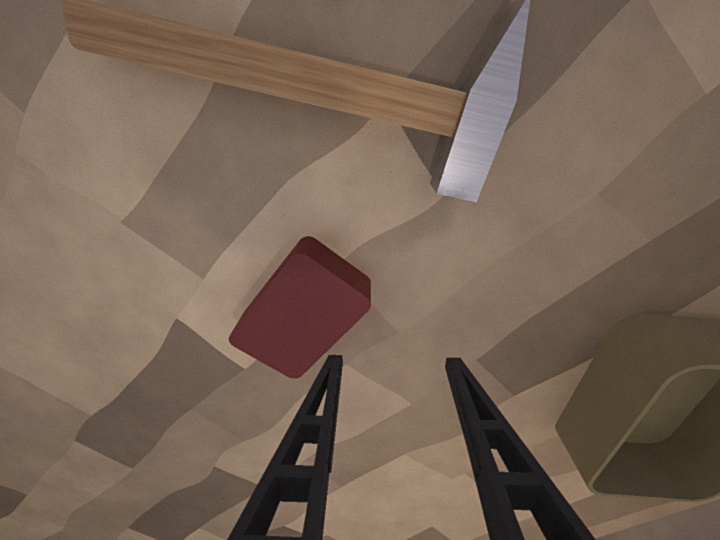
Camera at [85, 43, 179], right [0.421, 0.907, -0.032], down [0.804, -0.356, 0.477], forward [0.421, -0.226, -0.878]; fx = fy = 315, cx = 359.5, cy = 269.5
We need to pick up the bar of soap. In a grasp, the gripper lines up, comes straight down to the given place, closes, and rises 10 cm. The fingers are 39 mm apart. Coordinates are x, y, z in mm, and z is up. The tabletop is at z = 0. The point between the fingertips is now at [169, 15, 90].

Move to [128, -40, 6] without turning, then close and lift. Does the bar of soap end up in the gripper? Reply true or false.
false

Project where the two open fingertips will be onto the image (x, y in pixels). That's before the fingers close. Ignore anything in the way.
[242, 238] and [307, 239]

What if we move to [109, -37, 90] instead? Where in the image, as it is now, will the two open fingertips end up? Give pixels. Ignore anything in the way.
[128, 283] and [242, 285]

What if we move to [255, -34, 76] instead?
[335, 469] and [403, 471]

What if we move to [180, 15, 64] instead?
[357, 334] and [440, 336]

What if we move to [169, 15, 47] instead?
[349, 297] and [427, 298]

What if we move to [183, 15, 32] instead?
[362, 301] and [432, 302]

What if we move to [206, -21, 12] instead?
[329, 328] and [387, 329]

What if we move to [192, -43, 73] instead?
[263, 401] and [340, 403]

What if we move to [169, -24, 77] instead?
[267, 364] and [354, 366]
